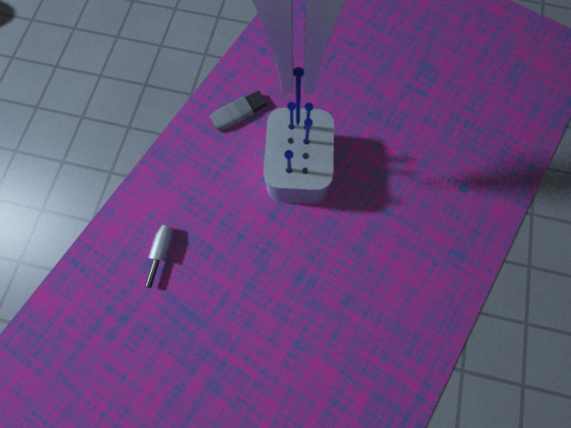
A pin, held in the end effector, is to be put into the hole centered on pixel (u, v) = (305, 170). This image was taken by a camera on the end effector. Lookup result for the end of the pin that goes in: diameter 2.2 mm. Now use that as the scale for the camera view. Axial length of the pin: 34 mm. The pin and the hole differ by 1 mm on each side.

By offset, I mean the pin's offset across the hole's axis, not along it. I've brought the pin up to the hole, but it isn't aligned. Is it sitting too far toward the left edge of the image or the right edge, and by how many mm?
The left edge, 6 mm
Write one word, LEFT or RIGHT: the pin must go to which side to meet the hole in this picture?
RIGHT
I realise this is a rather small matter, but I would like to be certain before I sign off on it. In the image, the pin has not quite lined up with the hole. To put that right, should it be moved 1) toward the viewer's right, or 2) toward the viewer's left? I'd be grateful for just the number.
1
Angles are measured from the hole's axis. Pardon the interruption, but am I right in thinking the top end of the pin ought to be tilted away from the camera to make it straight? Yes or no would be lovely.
No
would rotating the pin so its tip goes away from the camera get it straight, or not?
yes
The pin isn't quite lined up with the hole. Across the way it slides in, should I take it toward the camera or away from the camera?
toward
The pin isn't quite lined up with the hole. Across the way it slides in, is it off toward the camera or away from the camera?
away
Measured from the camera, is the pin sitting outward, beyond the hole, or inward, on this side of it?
Outward
